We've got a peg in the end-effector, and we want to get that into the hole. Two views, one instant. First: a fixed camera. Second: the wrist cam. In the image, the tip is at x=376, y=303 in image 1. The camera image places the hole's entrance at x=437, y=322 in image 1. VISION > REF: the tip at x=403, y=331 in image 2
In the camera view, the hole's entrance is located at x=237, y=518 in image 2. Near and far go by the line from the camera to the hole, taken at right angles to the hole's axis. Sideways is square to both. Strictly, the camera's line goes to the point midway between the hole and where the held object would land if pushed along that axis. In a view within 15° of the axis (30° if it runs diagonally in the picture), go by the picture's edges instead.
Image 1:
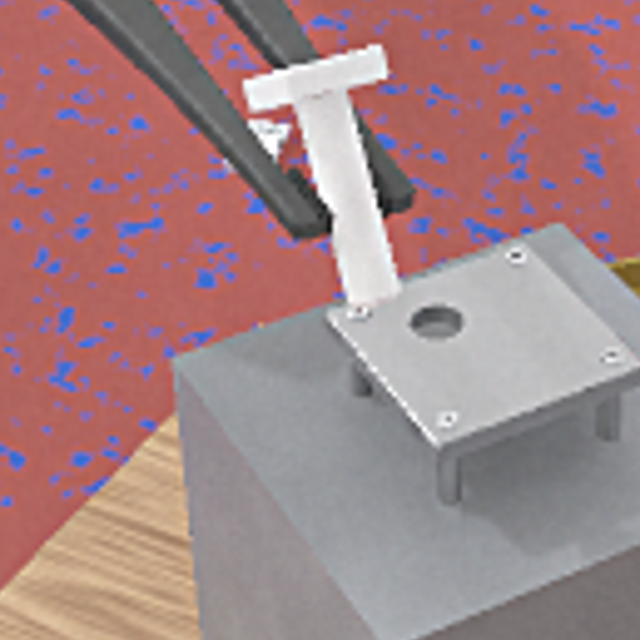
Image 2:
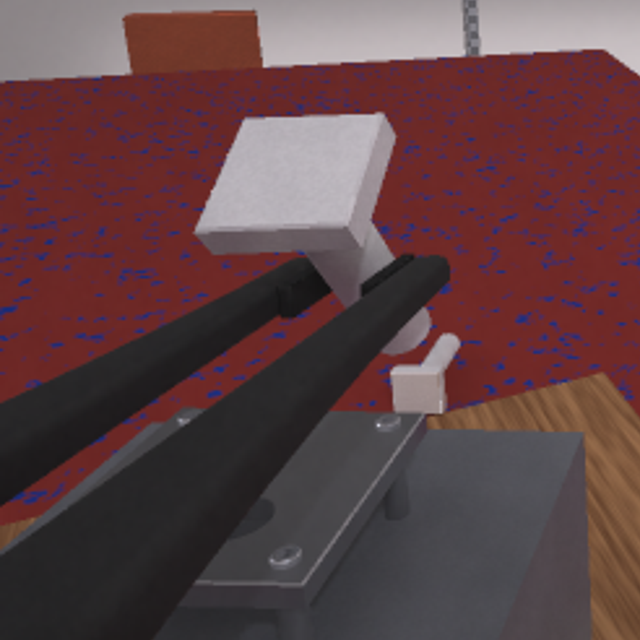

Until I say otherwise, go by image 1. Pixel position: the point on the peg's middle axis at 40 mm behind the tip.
x=324, y=110

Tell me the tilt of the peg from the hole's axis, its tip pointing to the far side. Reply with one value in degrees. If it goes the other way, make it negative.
-32.0

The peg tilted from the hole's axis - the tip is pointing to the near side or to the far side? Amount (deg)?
Near side, 32.0 degrees

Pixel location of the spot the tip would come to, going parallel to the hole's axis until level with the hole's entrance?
x=380, y=407

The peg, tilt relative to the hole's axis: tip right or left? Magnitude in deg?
Right, 13.4 degrees

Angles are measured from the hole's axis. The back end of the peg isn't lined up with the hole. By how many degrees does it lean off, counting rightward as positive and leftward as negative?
-13.4°

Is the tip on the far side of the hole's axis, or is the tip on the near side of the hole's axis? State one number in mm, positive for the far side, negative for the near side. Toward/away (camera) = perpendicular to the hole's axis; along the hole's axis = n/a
-28

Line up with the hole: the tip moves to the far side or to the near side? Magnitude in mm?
Far side, 28 mm

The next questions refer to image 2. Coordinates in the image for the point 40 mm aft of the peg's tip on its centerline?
x=318, y=206

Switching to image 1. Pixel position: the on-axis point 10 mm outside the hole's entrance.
x=436, y=286

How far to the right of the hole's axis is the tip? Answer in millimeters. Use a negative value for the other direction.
-13

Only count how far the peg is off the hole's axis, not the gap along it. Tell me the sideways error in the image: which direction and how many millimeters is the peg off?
Left, 13 mm

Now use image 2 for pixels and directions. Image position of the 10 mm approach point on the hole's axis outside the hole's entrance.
x=229, y=468

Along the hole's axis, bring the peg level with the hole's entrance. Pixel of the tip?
x=415, y=459

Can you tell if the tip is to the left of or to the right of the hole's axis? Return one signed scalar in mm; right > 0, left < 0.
+30

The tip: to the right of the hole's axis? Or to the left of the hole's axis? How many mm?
Right, 30 mm
